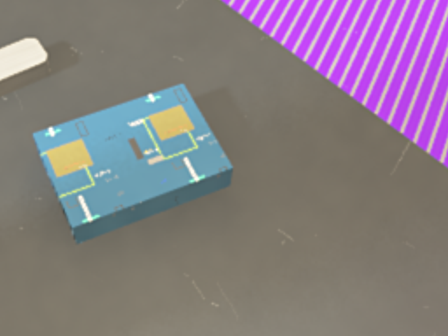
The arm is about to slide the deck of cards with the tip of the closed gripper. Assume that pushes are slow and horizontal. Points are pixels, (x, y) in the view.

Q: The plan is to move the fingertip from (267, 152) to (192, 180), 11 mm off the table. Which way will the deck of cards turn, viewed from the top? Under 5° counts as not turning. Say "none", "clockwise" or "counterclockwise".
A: clockwise

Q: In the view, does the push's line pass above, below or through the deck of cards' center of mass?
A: Below it

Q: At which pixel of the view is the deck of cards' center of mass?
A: (132, 160)

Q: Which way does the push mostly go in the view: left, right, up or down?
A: left
